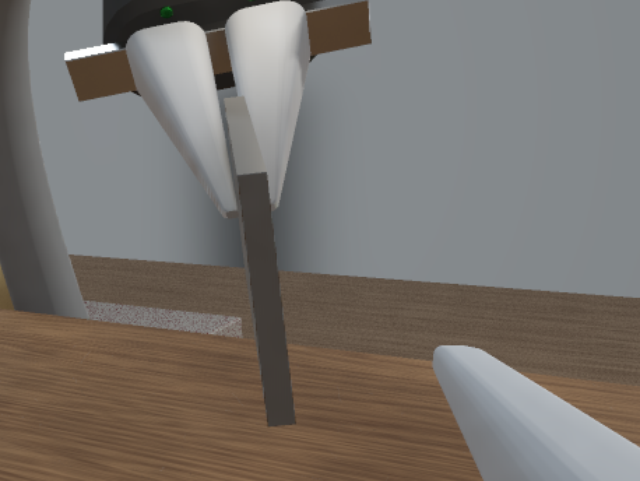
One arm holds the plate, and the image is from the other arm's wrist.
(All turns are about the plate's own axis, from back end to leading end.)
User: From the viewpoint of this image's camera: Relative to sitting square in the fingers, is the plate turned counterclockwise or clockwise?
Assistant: clockwise
